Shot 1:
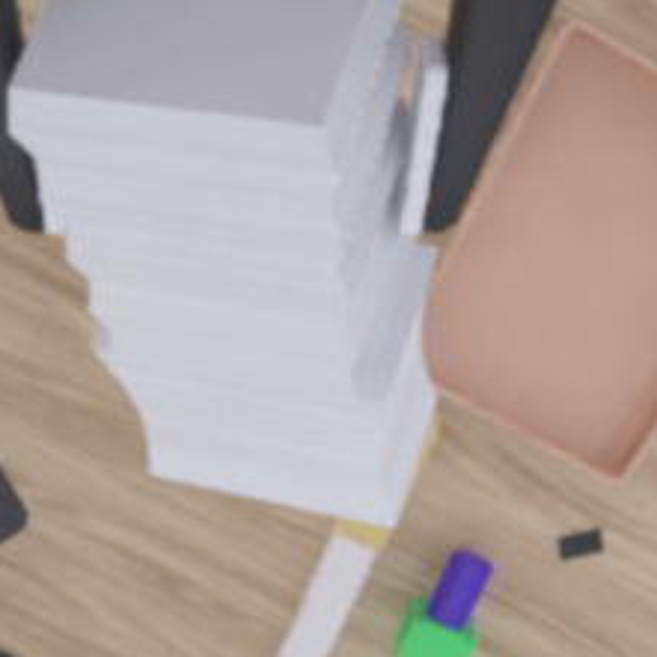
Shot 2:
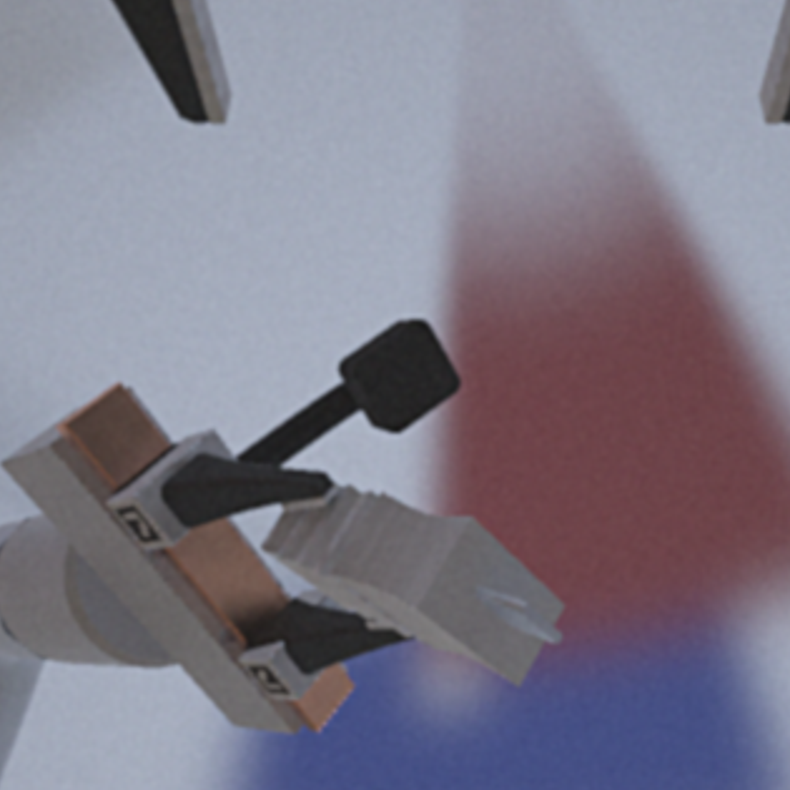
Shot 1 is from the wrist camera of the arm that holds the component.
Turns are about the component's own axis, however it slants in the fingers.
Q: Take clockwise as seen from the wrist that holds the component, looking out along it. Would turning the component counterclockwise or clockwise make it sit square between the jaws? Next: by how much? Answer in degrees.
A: counterclockwise, 19°
